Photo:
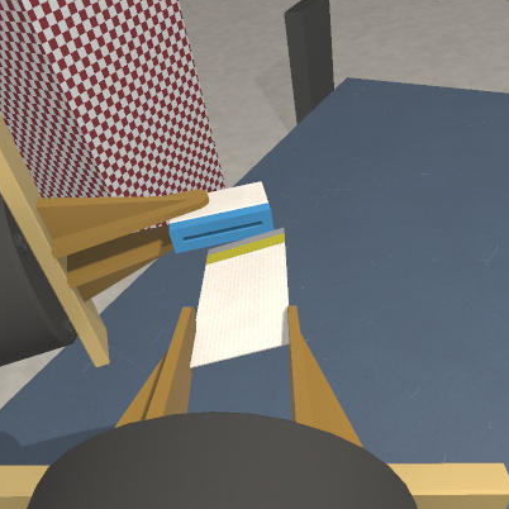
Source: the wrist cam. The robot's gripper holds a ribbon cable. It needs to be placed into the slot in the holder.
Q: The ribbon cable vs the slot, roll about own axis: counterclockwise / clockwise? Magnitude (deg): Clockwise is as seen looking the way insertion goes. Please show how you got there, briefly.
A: Across its tip, its midline runs from (210, 249) to (282, 228)
Matched to the slot, that would run from (208, 244) to (283, 234)
So it's rolled about 9° counterclockwise
So: Counterclockwise, 9°
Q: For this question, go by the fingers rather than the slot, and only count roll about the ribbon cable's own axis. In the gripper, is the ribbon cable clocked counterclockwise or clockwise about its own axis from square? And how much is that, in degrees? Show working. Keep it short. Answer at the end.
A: Across its tip, its midline runs from (210, 249) to (282, 228)
Square in the fingers, that would run from (207, 240) to (284, 238)
So it's rolled about 17° counterclockwise
So: Counterclockwise, 17°
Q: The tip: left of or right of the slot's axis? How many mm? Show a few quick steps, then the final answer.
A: Tip at (245, 239), slot at (222, 231)
Gap along the axis ≈ 5.3 mm
Pushed straight in, it lands at (244, 231)
Its miss has a component of 21.4 px right
Scale that way ≈ 2.9 px/mm
Offset = 21.4 / 2.9 = 7.4 mm
So: Right, 7.4 mm
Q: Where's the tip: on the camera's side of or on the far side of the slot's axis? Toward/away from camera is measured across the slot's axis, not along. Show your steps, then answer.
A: Tip at (245, 239), slot at (222, 231)
Gap along the axis ≈ 5.3 mm
Pushed straight in, it lands at (244, 231)
Its miss has a component of 3.9 px away from the camera
Scale that way ≈ 2.59 px/mm
Offset = 3.9 / 2.59 = 1.5 mm
So: Far side
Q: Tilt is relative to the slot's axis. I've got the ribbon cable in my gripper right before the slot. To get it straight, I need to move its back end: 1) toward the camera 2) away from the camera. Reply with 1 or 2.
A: 2
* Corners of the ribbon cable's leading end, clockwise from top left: (209, 249), (282, 227), (282, 229), (210, 250)
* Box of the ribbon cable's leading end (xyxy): [209, 227, 282, 250]
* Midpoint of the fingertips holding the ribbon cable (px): (241, 316)
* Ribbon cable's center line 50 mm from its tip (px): (239, 331)
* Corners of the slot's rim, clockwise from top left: (182, 238), (261, 221), (261, 224), (183, 241)
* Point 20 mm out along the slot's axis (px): (227, 263)
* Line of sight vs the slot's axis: 29°
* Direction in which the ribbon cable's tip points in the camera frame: [0.01, -0.63, 0.78]
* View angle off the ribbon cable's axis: 28°
